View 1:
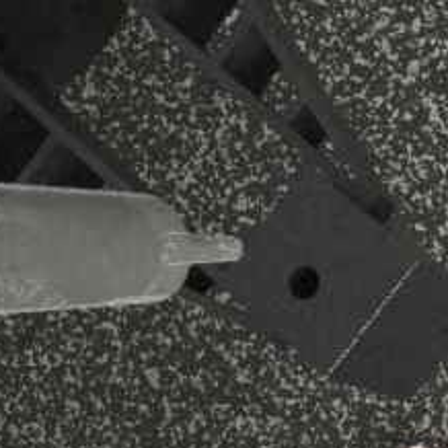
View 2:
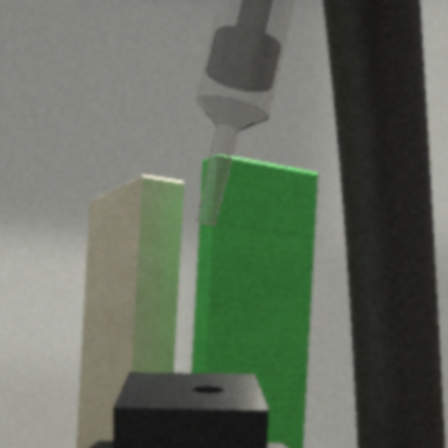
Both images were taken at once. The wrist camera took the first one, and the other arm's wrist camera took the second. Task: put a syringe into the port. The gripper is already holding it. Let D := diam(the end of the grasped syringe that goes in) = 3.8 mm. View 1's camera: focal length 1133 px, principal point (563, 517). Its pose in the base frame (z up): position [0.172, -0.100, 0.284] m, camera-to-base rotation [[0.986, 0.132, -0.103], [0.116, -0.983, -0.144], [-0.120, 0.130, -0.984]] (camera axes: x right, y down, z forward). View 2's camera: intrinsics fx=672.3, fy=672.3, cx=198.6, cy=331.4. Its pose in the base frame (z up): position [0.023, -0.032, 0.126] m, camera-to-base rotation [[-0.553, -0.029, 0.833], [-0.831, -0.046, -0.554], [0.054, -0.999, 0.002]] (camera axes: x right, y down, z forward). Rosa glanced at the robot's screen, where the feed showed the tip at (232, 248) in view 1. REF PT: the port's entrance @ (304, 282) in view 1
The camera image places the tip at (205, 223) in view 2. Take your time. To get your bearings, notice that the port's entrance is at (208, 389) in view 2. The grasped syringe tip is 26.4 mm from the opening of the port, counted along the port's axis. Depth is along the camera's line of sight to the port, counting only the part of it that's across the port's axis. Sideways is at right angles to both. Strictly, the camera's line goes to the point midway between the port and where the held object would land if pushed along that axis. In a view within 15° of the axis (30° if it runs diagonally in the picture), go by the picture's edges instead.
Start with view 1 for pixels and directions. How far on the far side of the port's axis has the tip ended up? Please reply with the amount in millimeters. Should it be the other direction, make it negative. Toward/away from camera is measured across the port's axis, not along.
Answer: -2.9
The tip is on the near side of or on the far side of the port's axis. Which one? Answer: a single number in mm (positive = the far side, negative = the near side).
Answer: -2.9
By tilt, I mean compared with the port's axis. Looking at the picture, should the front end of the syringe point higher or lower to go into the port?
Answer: lower
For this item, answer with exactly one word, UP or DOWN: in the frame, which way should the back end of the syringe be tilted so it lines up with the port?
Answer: UP
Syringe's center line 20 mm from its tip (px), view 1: (134, 248)
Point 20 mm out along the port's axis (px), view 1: (238, 252)
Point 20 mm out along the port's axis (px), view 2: (211, 265)
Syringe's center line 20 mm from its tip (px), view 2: (234, 98)
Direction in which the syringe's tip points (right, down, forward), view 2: [-0.23, 0.97, 0.05]
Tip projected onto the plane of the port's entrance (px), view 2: (202, 385)
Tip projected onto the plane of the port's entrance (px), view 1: (320, 289)
